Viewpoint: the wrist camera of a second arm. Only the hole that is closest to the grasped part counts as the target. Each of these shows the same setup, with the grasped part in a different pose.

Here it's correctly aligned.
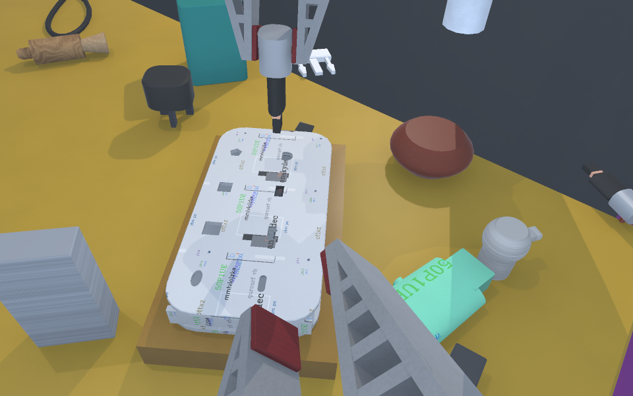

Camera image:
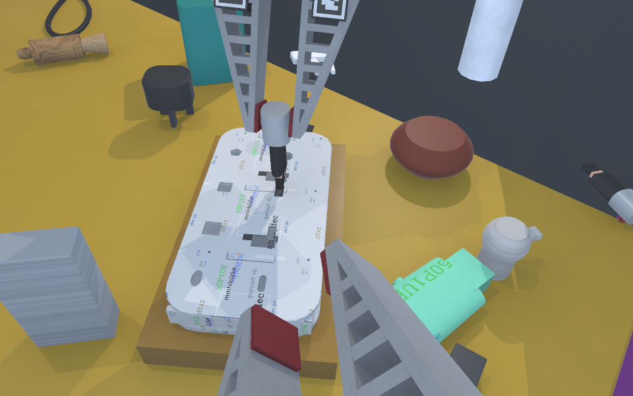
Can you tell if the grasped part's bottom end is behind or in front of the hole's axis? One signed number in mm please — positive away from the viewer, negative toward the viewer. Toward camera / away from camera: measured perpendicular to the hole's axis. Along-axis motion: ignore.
4.2
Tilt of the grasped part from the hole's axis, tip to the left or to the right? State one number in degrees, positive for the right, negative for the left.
1.9
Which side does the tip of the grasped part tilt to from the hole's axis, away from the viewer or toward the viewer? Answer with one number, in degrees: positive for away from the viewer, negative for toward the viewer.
-2.4
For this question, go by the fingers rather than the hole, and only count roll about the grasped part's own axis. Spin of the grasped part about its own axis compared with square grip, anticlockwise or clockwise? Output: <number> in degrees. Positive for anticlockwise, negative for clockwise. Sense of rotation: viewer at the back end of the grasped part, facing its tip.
4.1
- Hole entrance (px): (279, 191)
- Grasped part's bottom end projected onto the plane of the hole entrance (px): (280, 186)
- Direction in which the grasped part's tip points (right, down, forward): [0.00, 0.74, 0.67]

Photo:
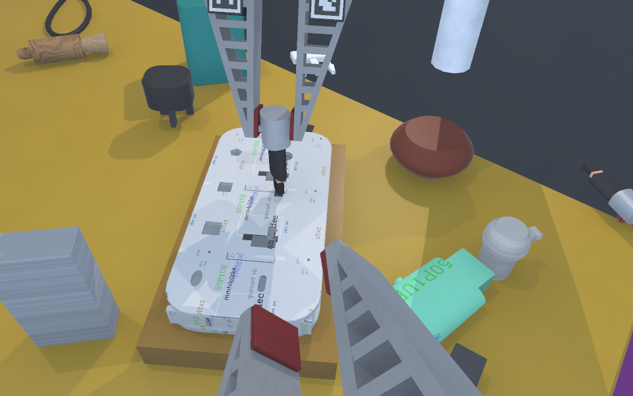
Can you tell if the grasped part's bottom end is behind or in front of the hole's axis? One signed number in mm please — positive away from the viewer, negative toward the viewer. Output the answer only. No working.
0.1
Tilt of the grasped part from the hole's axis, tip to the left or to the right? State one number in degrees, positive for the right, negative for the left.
1.3
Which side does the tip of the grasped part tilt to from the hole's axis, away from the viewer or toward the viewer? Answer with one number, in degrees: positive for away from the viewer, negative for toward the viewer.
-3.9
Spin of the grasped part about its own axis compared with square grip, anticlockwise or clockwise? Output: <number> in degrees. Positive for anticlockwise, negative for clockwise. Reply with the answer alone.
24.3
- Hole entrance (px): (279, 191)
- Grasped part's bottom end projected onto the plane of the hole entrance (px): (279, 191)
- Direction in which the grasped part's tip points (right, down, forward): [-0.01, 0.76, 0.65]

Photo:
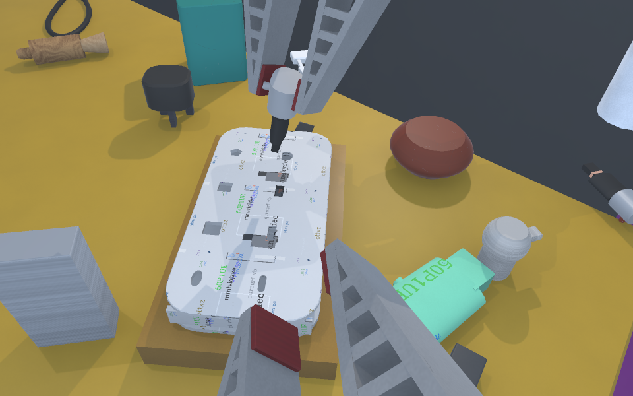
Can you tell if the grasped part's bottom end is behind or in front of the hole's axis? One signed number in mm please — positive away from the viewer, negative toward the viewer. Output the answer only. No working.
7.1
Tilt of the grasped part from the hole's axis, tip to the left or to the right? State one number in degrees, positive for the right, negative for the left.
-6.6
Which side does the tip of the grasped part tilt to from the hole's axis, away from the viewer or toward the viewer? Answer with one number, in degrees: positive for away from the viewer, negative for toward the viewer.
16.1
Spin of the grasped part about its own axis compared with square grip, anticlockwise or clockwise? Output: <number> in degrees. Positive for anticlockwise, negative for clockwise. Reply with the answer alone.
20.6
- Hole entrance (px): (279, 191)
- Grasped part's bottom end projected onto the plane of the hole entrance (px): (277, 183)
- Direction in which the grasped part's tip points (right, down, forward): [-0.17, 0.49, 0.85]

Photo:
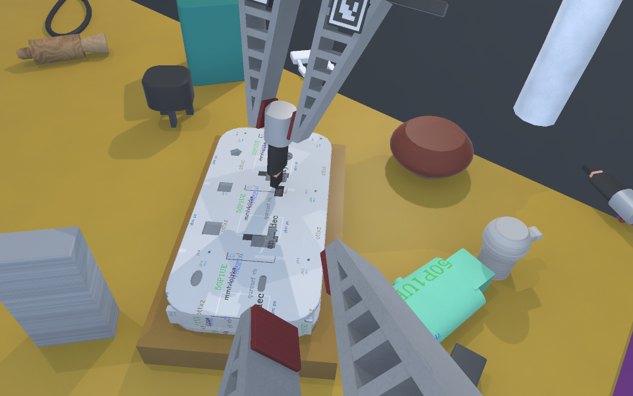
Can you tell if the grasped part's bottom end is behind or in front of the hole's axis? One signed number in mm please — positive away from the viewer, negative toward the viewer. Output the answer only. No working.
3.9
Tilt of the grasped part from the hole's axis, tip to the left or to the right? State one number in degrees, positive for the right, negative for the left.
-4.0
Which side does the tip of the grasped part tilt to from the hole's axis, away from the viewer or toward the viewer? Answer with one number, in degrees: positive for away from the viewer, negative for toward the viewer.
0.7
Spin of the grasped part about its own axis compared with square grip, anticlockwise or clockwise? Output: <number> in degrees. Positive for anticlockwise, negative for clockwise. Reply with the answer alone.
0.0
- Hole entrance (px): (279, 191)
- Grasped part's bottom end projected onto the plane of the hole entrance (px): (276, 186)
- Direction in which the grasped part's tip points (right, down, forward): [-0.11, 0.70, 0.70]

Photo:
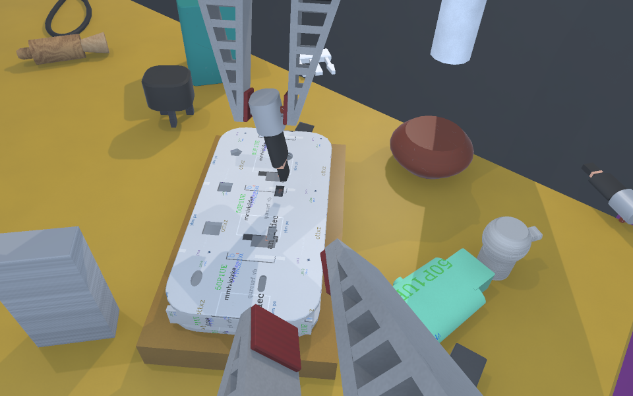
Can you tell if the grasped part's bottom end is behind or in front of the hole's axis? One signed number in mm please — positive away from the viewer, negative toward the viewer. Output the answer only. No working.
-0.7
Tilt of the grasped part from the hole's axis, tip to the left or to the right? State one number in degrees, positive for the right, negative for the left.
11.1
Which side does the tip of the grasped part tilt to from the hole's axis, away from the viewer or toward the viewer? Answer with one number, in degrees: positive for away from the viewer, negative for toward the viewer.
-1.9
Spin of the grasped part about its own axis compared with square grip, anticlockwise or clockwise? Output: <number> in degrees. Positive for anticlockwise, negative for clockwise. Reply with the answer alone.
-5.9
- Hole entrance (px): (279, 191)
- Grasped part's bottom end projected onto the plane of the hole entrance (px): (285, 191)
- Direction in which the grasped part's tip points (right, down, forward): [0.16, 0.72, 0.68]

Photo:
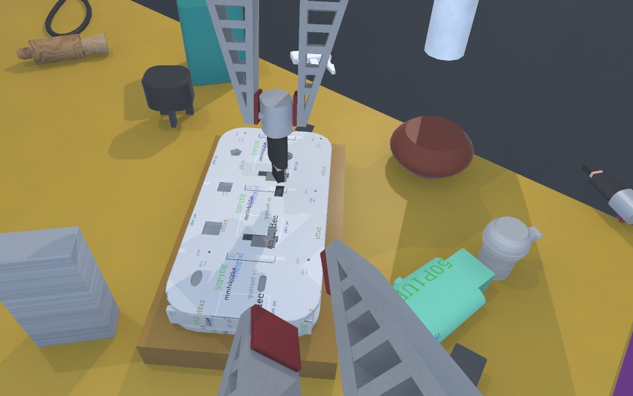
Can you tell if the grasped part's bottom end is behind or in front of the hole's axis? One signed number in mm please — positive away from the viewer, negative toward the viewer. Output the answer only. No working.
-4.3
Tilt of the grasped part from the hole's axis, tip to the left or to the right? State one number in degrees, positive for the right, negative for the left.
0.0
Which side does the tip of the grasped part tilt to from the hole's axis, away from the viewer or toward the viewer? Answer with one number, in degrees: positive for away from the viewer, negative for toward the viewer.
0.0
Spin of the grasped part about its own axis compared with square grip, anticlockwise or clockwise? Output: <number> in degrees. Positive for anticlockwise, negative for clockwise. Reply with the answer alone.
27.8
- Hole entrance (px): (279, 191)
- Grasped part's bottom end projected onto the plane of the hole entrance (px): (278, 195)
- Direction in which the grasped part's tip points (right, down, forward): [-0.04, 0.71, 0.70]
